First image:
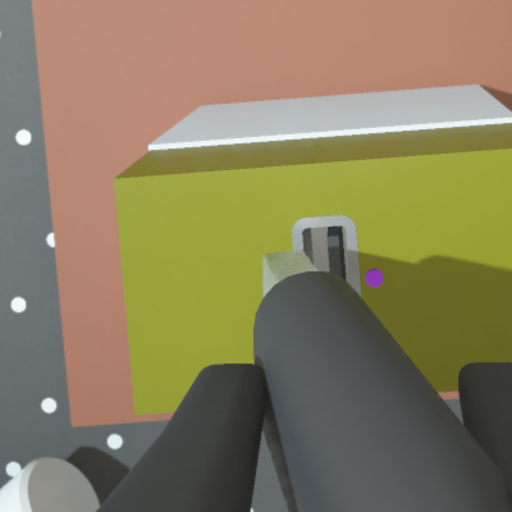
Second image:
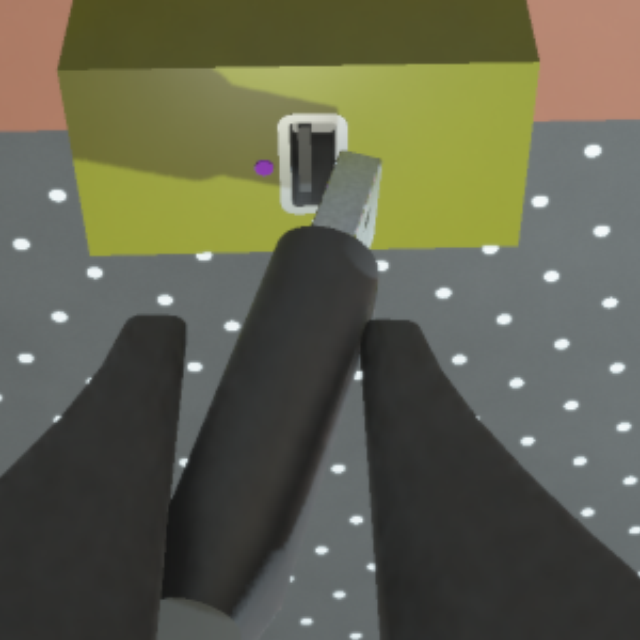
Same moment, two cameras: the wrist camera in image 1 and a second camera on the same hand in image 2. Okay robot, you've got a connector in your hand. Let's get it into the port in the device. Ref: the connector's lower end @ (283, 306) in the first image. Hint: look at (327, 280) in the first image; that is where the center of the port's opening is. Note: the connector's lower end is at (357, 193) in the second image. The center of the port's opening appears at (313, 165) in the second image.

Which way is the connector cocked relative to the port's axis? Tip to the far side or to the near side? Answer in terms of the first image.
Far side
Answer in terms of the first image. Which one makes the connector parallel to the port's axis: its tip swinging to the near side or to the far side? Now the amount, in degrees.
Near side, 4°
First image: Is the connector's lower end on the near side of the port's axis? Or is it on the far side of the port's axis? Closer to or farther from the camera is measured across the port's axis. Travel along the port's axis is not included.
Far side
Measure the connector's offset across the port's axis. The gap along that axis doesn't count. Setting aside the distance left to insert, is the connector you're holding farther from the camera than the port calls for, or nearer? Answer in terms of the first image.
Farther
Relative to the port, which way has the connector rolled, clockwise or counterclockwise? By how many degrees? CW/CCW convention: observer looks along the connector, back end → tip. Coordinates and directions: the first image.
Clockwise, 4°
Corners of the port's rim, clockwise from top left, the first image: (301, 228), (345, 225), (353, 332), (310, 335)
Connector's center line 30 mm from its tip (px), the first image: (363, 459)
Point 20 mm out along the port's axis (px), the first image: (318, 363)
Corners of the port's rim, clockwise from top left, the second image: (288, 122), (336, 121), (336, 205), (291, 206)
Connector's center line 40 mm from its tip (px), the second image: (234, 532)
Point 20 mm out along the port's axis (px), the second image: (314, 310)
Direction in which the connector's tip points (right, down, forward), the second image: [0.24, -0.61, 0.76]
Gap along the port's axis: 5.0 mm
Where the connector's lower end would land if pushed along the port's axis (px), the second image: (356, 160)
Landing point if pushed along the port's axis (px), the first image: (287, 288)
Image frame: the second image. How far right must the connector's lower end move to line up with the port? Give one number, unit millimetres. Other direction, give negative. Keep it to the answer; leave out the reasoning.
-4.6
